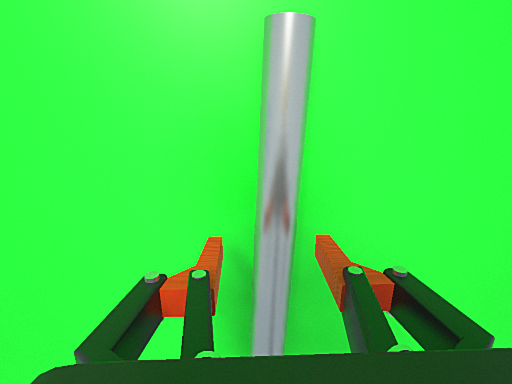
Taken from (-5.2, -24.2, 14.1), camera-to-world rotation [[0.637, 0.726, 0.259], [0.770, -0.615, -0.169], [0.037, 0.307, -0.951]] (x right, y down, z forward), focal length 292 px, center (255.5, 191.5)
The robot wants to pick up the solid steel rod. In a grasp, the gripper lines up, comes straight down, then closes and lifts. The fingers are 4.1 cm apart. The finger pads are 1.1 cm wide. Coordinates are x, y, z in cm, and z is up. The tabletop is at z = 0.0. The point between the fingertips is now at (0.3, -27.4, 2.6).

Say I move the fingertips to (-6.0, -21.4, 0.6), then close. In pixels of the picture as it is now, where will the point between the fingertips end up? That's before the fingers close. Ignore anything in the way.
(282, 37)

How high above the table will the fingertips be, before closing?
0.6 cm

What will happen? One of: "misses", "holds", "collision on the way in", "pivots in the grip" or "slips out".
pivots in the grip

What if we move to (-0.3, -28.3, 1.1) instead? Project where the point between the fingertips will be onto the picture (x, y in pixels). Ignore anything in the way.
(244, 236)

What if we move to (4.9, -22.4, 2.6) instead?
(417, 252)
